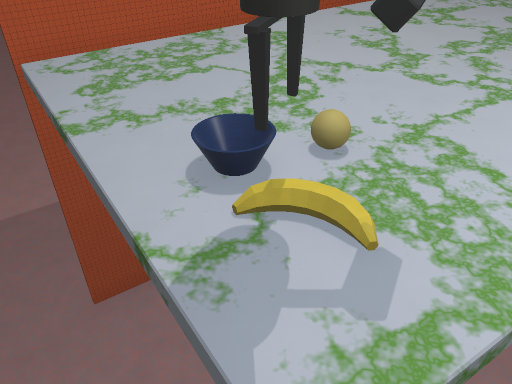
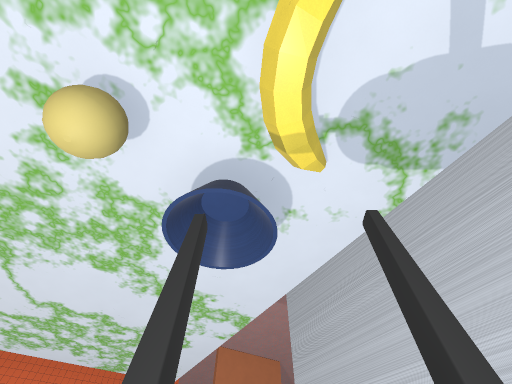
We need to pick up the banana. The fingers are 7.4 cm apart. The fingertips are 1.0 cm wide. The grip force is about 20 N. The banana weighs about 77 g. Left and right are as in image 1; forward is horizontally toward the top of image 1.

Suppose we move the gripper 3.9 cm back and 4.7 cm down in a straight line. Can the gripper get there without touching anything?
Yes.
